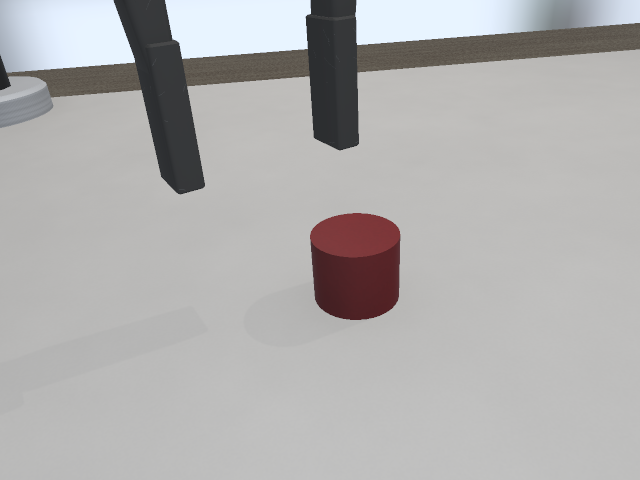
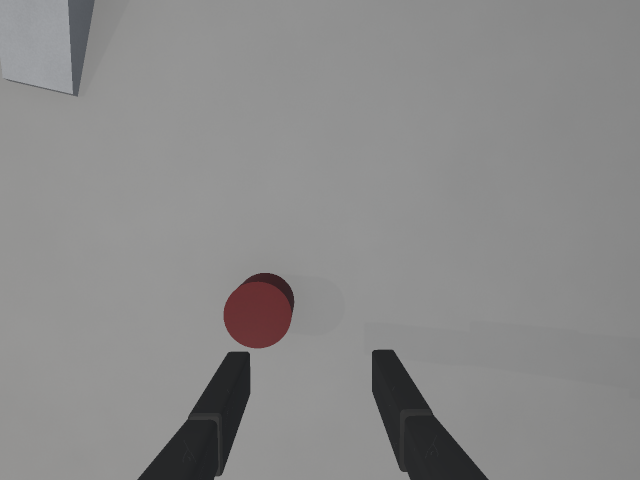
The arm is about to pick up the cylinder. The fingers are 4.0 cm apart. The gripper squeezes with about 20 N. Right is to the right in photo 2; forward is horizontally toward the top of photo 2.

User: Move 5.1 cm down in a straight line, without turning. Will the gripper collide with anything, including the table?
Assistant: Yes
